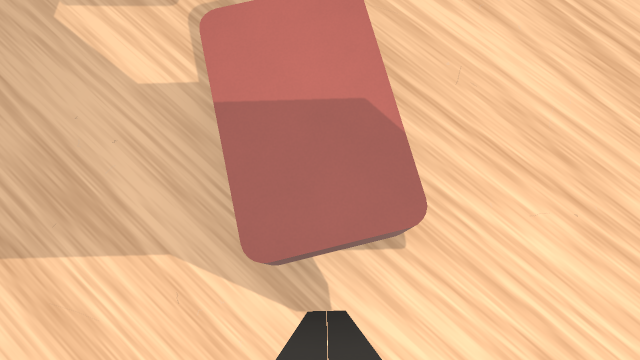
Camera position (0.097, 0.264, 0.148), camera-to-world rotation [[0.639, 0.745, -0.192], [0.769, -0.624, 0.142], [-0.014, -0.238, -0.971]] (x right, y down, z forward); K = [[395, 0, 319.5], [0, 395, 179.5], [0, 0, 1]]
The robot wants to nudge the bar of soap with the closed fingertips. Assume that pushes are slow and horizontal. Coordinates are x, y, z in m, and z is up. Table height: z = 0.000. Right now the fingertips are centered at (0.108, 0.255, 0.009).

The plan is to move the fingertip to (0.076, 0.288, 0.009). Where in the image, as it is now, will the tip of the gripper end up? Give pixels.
(341, 185)

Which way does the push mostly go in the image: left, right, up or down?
up

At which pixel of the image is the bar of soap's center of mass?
(307, 124)

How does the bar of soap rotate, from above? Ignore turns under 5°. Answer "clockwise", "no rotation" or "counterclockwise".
counterclockwise
